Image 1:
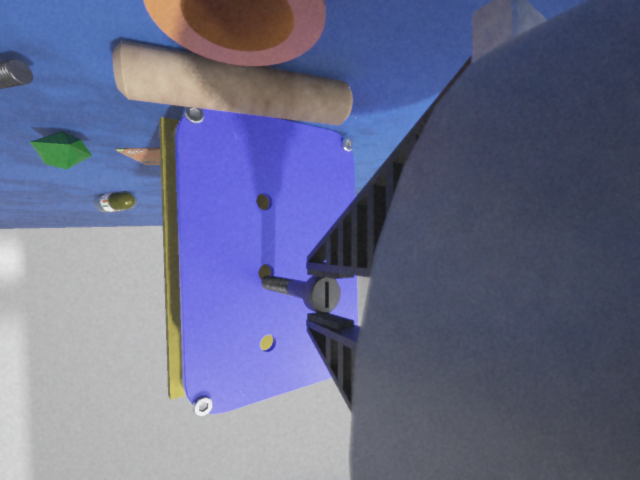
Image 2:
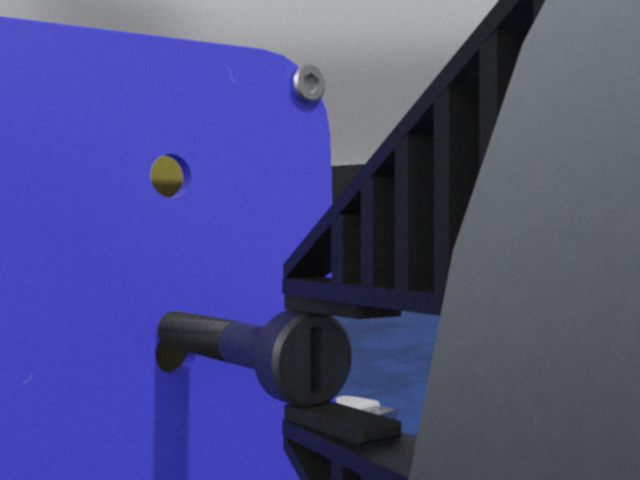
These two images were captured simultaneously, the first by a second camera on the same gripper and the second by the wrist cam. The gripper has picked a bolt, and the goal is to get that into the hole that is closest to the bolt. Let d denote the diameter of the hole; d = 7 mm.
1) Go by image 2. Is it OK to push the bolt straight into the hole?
No. Shift the bolt 3.6 mm toward the bottom of the picture and 1.6 mm to the far side. Then slide it straight in.
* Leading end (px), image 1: (267, 282)
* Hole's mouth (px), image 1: (266, 272)
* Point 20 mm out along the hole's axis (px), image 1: (291, 276)
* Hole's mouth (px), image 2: (175, 352)
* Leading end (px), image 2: (173, 328)
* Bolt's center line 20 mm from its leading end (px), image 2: (234, 342)
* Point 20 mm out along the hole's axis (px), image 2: (236, 369)
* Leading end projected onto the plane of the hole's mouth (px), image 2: (173, 328)
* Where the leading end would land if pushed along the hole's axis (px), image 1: (267, 282)
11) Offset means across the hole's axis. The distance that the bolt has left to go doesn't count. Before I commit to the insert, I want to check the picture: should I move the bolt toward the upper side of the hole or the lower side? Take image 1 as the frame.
Move it toward the upper side in the picture.
